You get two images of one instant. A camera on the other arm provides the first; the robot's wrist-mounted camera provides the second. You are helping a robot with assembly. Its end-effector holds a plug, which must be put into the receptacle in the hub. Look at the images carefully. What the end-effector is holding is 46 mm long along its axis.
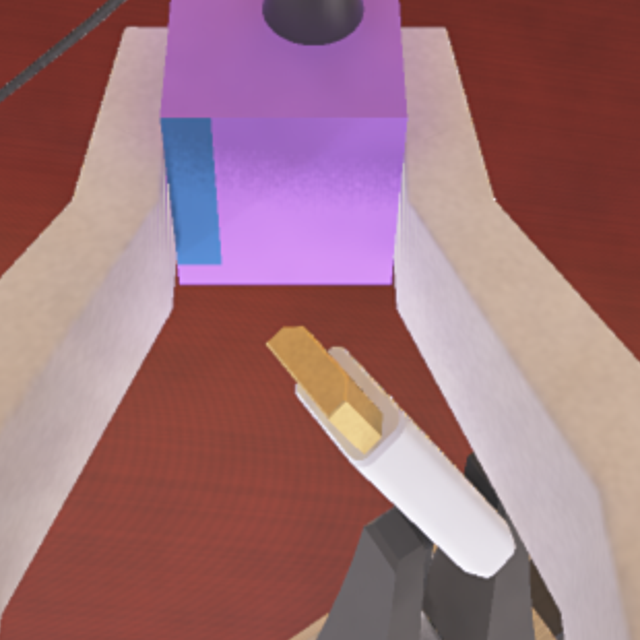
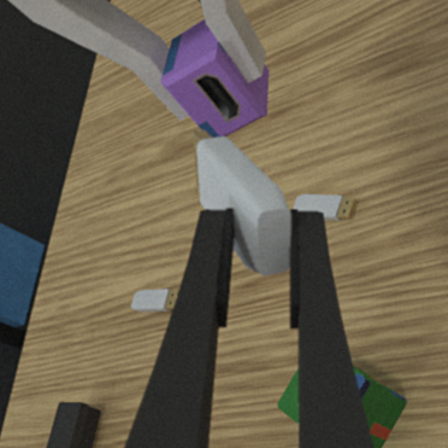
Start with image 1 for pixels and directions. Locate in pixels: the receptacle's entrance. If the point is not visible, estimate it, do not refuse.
(310, 187)

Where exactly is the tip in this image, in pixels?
(309, 364)

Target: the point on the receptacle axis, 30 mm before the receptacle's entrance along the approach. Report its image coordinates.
(308, 344)

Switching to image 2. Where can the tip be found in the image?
(204, 158)

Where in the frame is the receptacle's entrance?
(220, 96)

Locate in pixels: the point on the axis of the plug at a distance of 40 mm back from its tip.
(262, 228)

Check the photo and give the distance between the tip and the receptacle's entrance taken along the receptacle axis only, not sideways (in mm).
29.6 mm

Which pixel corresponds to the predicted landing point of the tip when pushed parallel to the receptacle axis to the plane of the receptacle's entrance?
(214, 89)

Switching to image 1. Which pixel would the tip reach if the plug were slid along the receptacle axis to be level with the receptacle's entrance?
(312, 210)

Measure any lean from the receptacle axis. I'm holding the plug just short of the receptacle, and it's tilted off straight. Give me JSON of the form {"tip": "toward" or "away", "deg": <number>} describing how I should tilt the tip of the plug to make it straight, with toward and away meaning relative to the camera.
{"tip": "toward", "deg": 2.9}

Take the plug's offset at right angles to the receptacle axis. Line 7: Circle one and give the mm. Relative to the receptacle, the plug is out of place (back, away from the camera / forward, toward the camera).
Forward, toward the camera, 2.6 mm

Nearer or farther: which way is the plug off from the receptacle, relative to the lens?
Nearer

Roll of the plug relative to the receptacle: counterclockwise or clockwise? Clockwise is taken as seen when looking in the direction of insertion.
clockwise

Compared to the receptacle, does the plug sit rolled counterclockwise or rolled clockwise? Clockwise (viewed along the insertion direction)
clockwise

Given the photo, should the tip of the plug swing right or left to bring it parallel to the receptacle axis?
right

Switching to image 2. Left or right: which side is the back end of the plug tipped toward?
Right

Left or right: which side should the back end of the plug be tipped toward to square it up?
Left
